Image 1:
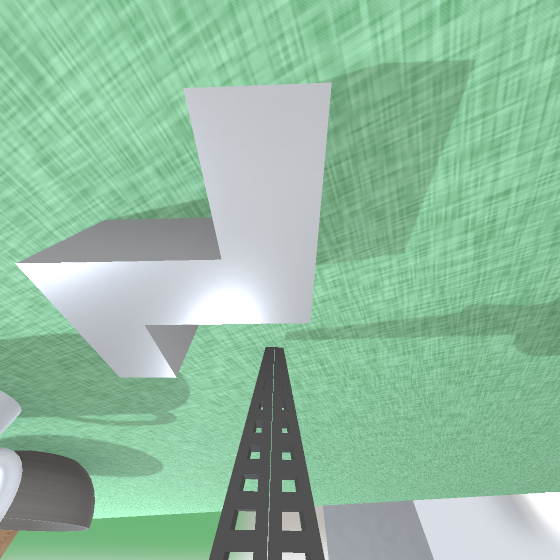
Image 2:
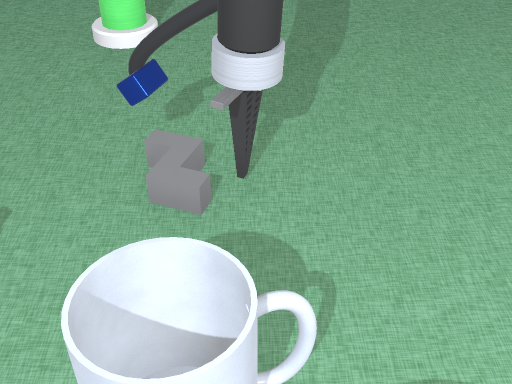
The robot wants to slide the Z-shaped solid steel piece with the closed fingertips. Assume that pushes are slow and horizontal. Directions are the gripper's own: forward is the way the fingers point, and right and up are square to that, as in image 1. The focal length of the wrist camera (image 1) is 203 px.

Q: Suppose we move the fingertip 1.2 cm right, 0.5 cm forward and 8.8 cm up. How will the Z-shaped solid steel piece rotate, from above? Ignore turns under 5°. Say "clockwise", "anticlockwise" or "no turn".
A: anticlockwise

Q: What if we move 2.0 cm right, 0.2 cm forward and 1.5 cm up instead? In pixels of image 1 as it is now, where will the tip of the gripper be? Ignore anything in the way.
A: (317, 329)

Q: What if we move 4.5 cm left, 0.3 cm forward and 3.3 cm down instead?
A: (200, 374)
